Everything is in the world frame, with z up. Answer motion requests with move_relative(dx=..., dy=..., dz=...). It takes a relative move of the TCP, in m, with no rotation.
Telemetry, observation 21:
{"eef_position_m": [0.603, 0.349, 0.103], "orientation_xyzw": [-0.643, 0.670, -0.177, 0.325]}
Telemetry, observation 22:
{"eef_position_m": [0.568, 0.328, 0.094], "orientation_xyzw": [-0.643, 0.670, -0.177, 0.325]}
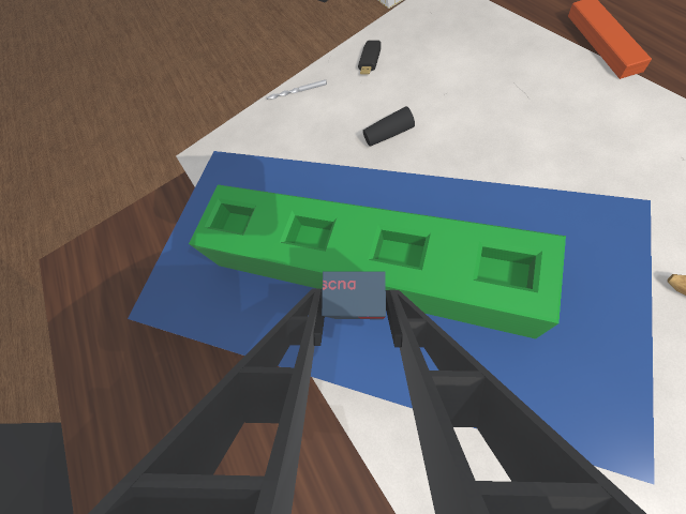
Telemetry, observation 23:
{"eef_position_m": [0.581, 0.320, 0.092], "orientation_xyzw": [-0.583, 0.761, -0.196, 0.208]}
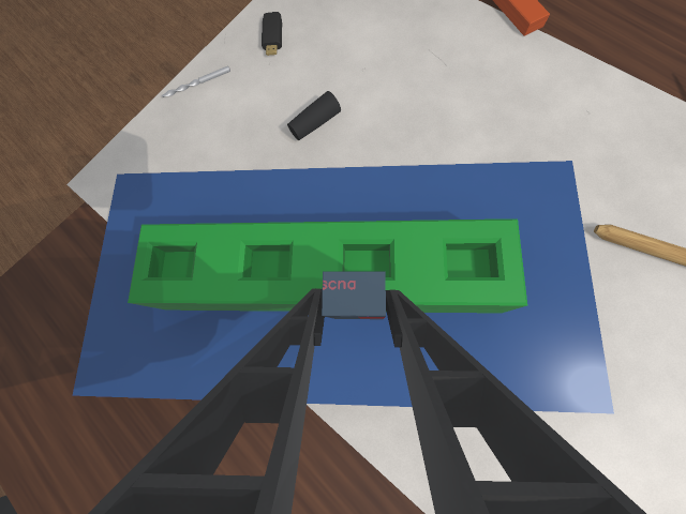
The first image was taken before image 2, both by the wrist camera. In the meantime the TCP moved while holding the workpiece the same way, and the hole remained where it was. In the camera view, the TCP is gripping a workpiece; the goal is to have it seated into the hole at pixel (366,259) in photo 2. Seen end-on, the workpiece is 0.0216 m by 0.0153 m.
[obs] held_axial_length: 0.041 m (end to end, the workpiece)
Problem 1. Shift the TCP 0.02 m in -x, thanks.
move_relative(dx=-0.020, dy=0.000, dz=0.000)
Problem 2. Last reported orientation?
[-0.583, 0.761, -0.196, 0.208]
